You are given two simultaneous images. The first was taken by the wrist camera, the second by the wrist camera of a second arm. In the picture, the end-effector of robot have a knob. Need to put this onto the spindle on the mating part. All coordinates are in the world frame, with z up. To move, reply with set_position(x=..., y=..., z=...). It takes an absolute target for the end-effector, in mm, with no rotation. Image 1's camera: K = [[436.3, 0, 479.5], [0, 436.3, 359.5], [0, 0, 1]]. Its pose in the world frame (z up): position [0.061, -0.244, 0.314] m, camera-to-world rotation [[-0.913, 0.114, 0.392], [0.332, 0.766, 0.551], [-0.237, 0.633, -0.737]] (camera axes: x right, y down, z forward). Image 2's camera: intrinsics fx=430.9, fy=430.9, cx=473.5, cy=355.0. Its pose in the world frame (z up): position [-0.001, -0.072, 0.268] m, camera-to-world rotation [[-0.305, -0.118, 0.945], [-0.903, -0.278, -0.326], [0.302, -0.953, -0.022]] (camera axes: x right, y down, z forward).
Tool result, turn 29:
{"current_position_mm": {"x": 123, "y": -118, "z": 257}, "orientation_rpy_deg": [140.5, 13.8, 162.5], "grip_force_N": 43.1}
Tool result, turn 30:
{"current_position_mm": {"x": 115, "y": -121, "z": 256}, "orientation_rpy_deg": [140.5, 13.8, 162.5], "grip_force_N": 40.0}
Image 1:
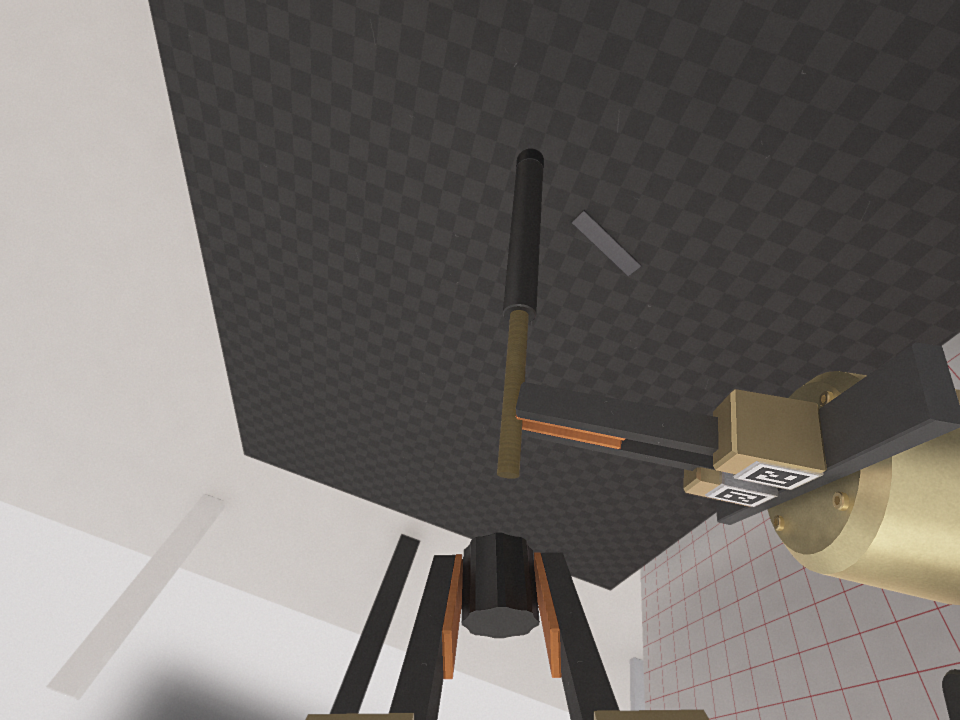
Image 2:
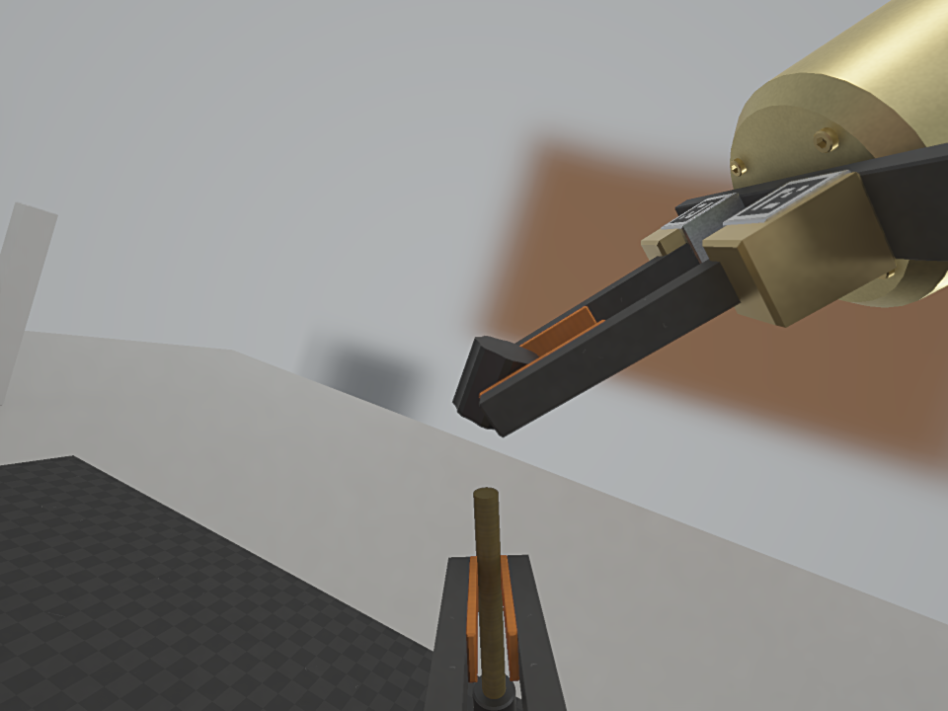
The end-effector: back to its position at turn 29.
set_position(x=123, y=-118, z=257)
